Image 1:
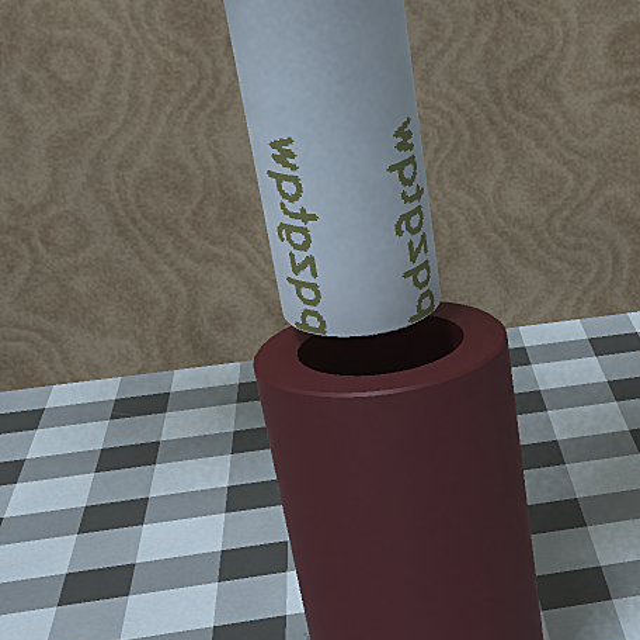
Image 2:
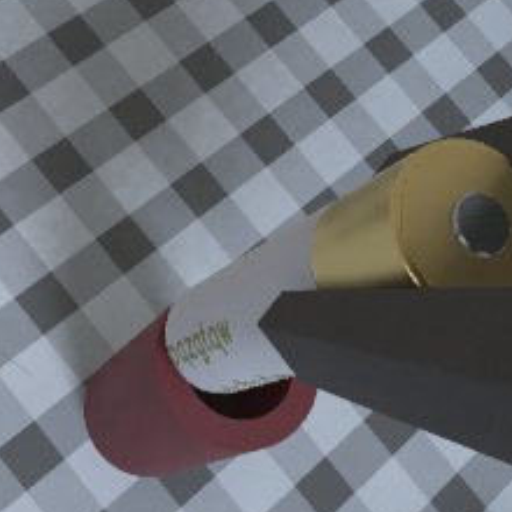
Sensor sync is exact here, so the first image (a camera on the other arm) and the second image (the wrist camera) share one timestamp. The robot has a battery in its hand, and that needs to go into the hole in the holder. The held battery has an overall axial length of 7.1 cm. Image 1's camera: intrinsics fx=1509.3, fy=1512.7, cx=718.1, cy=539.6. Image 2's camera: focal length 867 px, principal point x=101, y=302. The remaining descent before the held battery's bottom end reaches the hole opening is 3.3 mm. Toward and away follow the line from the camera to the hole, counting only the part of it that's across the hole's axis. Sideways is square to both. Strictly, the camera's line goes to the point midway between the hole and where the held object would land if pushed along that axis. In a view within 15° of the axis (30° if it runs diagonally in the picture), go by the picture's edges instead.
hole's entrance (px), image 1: x=381, y=343
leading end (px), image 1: x=363, y=305
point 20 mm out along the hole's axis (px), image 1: x=357, y=194
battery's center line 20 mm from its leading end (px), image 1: x=340, y=160
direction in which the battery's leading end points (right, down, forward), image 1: [0.02, 0.84, 0.55]
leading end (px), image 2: x=217, y=337
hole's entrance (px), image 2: x=239, y=362
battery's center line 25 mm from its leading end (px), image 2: x=281, y=310
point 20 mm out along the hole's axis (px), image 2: x=284, y=338
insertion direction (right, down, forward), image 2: [-0.22, 0.26, 0.94]
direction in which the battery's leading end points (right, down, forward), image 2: [-0.28, 0.21, 0.94]
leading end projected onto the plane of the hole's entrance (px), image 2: x=211, y=341
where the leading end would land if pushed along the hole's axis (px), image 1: x=366, y=328

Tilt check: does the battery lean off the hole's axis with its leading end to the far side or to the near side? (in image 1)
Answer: far side

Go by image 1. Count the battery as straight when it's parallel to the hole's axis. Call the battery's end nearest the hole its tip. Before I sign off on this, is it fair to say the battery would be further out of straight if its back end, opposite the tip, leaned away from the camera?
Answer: No

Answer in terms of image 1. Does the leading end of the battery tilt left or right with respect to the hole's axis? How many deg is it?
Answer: 0°

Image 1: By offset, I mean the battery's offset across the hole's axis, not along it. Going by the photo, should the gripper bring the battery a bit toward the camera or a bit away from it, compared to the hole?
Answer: A bit toward the camera, 6.4 mm.

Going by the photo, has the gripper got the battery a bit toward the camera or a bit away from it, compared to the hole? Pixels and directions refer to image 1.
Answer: A bit away from the camera, 6.4 mm.
